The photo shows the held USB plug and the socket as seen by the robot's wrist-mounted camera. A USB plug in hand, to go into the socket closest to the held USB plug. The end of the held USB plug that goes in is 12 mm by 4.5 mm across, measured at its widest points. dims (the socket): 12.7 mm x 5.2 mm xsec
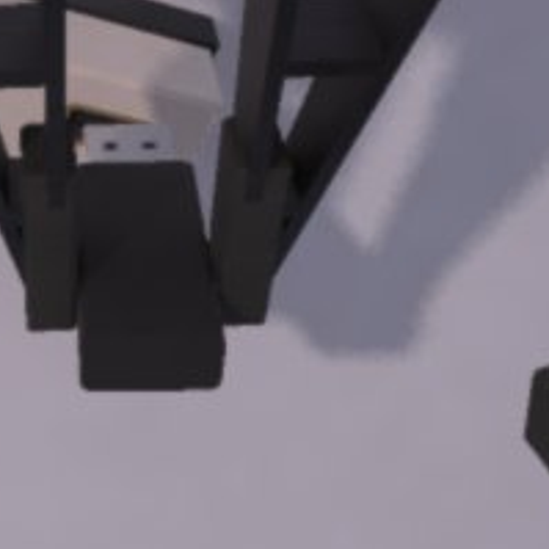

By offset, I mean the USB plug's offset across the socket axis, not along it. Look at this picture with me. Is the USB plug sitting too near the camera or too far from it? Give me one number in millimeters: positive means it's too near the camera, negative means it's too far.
+4.1 mm
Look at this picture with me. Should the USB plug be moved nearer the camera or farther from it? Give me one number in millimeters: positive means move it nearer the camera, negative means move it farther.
-4.1 mm
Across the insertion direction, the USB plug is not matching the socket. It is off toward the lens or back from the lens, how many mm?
Toward the lens, 4.1 mm.
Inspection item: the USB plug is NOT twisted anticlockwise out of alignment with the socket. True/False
False
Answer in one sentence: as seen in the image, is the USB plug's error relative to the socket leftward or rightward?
Its error is rightward.
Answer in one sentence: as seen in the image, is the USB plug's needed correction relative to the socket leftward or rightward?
Its needed correction is leftward.
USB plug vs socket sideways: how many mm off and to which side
2.9 mm, right
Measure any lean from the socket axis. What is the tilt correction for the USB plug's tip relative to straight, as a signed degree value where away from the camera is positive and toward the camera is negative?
-3°
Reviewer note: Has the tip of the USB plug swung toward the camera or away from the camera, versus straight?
The tip has swung 3° away from the camera.
